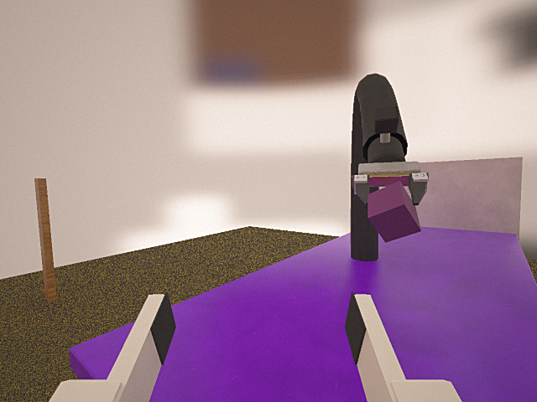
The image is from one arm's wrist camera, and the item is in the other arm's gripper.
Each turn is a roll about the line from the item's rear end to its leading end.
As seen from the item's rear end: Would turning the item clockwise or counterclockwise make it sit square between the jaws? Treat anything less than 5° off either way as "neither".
counterclockwise
